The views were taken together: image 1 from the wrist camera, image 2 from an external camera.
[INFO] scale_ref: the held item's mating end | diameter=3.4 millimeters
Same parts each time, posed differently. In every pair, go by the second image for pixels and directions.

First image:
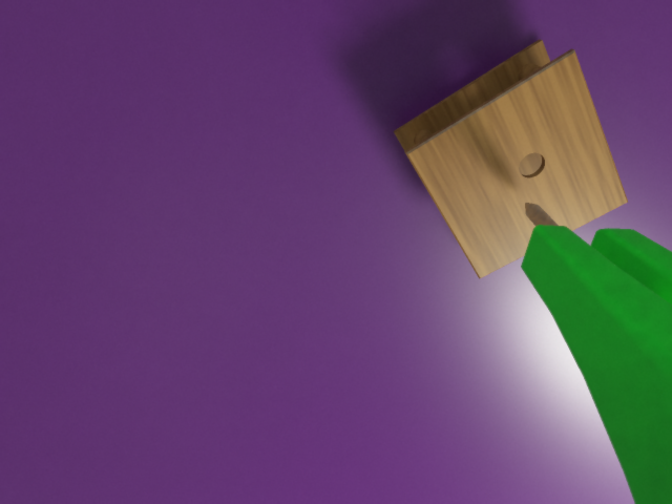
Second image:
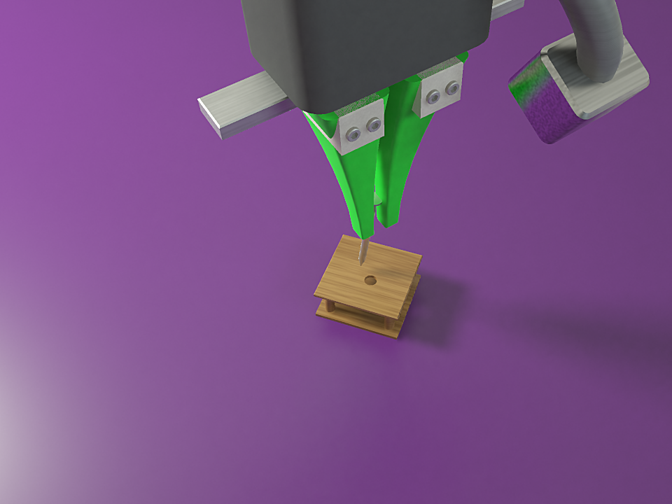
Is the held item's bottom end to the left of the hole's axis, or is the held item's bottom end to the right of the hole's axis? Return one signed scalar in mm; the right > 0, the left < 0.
-4.7

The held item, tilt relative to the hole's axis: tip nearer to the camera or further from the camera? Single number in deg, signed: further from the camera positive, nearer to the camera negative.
0

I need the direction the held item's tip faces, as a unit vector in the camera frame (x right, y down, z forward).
[-0.09, 0.63, 0.77]

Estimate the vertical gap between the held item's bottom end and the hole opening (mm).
2.5 mm

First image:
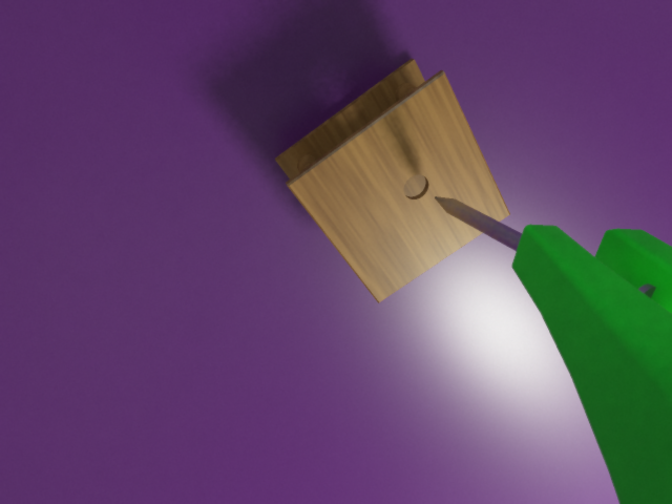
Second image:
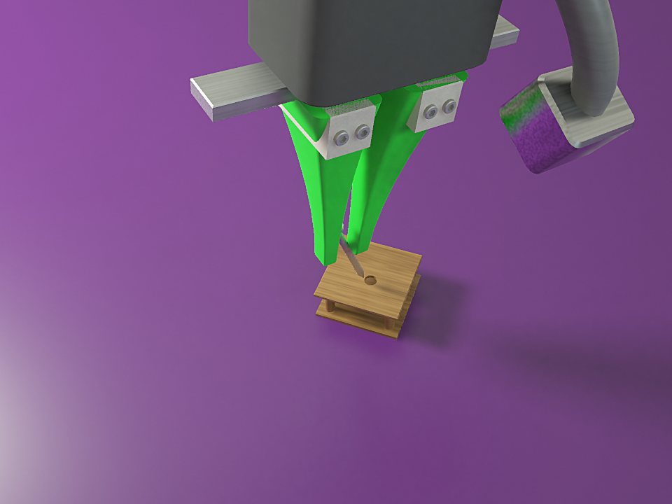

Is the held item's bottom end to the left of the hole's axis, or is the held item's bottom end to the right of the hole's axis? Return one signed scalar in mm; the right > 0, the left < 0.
-3.5

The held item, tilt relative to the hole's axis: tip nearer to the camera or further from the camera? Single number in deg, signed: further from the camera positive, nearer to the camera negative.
10

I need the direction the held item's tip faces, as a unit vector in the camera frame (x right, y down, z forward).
[0.29, 0.48, 0.83]

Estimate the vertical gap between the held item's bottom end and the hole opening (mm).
3.4 mm

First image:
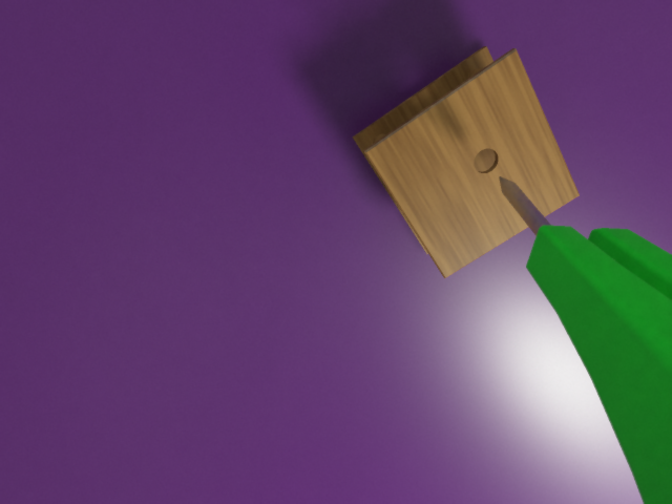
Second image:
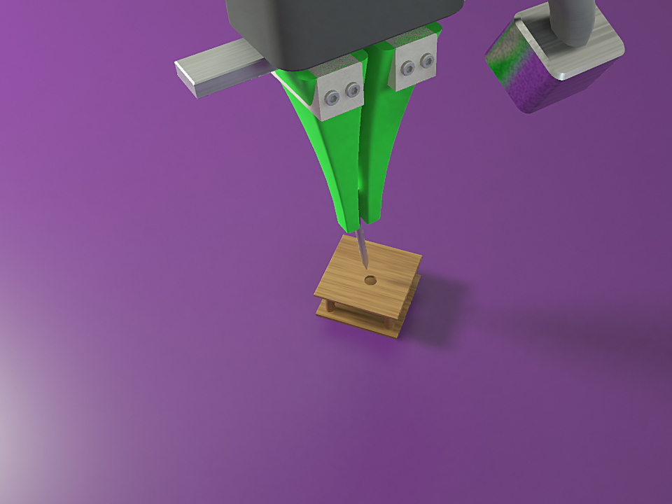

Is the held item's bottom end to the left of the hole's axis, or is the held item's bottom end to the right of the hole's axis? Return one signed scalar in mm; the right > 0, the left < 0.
-1.9

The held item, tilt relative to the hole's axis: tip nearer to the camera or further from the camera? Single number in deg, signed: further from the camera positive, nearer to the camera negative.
-10

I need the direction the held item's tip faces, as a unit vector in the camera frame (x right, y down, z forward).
[0.17, 0.76, 0.63]

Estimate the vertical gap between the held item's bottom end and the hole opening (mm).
6.8 mm
